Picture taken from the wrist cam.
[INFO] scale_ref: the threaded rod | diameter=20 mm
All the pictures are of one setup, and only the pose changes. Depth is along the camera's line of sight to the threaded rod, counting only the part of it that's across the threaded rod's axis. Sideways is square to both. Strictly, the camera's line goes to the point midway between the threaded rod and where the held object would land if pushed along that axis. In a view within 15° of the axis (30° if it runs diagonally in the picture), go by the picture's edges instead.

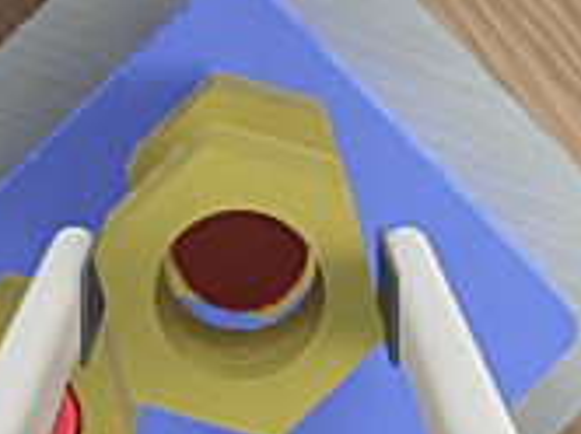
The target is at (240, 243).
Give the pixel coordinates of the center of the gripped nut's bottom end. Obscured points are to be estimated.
(240, 252)
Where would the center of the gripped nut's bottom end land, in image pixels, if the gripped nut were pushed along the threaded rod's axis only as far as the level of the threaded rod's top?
(240, 243)
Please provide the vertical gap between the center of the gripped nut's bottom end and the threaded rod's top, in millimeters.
4

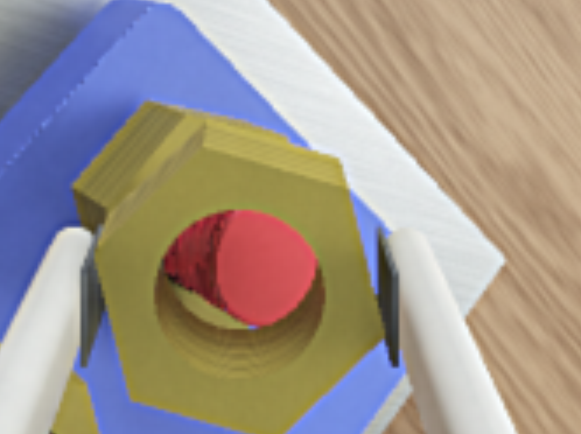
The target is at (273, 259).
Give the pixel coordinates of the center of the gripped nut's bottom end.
(240, 252)
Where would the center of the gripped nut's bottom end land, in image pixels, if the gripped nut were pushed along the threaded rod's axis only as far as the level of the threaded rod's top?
(215, 238)
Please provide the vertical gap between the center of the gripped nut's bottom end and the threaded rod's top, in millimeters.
8

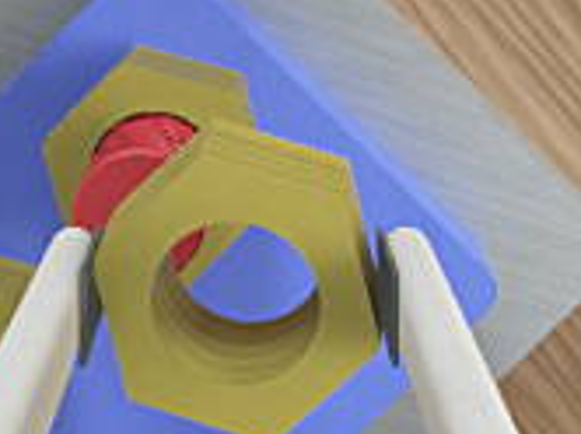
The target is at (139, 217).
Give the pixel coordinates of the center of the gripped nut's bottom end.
(248, 247)
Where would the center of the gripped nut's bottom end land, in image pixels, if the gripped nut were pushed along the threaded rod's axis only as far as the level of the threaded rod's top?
(250, 224)
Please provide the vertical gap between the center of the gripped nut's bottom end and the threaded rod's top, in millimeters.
10

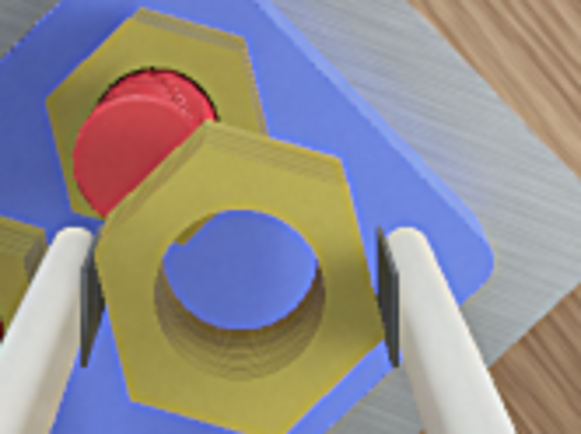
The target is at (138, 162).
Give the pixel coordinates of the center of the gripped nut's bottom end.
(240, 252)
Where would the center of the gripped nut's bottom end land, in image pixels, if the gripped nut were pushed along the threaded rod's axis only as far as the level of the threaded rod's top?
(245, 228)
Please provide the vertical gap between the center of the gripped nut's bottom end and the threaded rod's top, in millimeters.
12

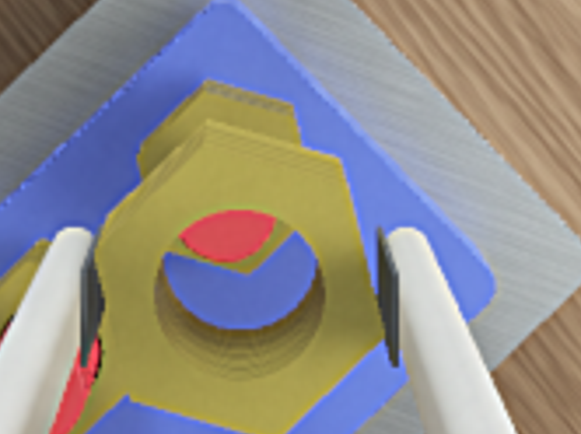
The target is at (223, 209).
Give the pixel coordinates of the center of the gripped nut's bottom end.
(240, 252)
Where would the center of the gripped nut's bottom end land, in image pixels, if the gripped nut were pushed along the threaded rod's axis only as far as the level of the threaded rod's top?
(245, 156)
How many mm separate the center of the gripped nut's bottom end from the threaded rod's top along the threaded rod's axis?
Hard to tell from nearly end-on: roughly 50 to 76 mm. A look from the side would help.

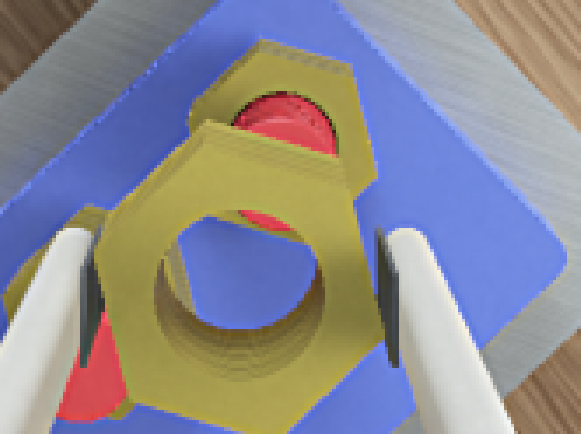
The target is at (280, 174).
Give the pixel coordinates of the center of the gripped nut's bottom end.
(240, 252)
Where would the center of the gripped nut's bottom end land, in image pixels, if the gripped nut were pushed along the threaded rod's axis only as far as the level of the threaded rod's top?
(253, 167)
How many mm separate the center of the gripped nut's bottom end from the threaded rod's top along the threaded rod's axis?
Hard to tell from nearly end-on: roughly 37 to 61 mm. A look from the side would help.

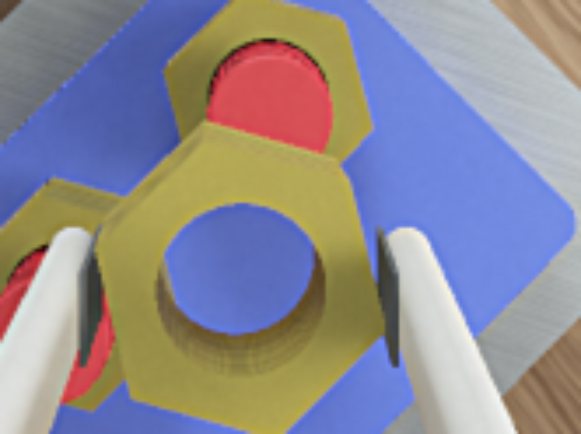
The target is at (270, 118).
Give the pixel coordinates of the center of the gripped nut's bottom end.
(236, 255)
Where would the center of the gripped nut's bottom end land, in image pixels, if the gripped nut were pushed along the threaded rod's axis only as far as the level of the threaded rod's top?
(238, 214)
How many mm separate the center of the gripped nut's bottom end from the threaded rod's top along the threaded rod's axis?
Hard to tell from nearly end-on: roughly 15 to 37 mm. A look from the side would help.

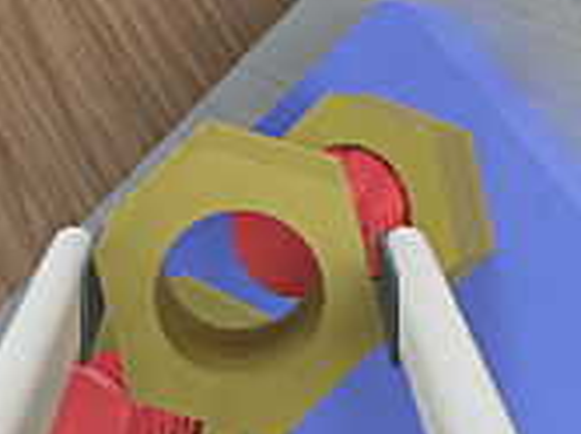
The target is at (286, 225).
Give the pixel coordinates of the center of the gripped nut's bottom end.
(240, 252)
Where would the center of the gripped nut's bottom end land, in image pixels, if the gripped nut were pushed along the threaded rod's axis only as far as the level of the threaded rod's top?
(273, 245)
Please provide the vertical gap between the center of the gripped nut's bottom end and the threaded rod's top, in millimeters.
9
